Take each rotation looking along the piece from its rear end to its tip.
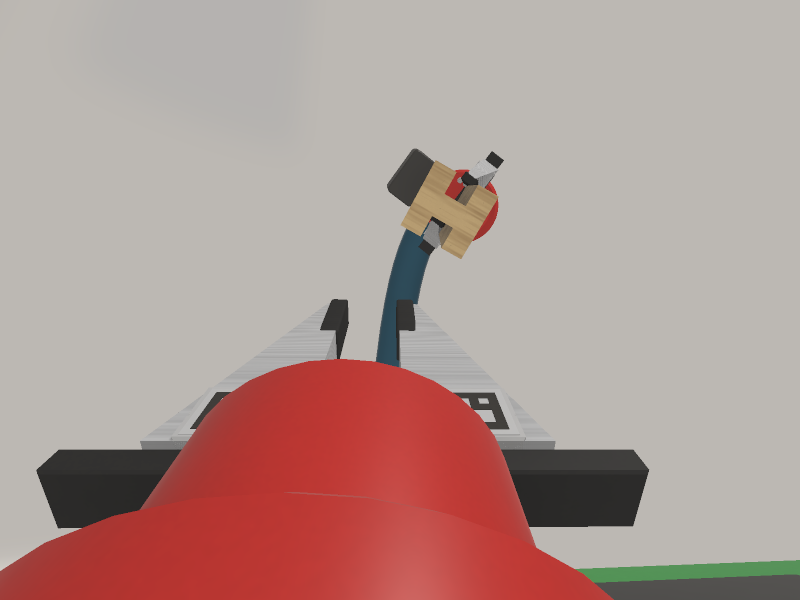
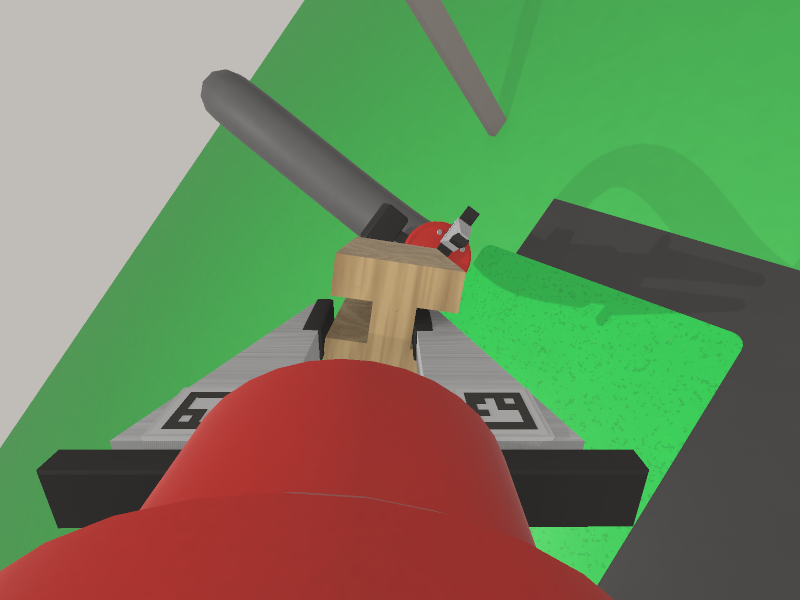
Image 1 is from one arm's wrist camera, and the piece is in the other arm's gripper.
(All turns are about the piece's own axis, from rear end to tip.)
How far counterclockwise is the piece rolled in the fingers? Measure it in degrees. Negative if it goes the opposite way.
-8
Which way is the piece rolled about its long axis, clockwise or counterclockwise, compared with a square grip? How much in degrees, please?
clockwise, 8°
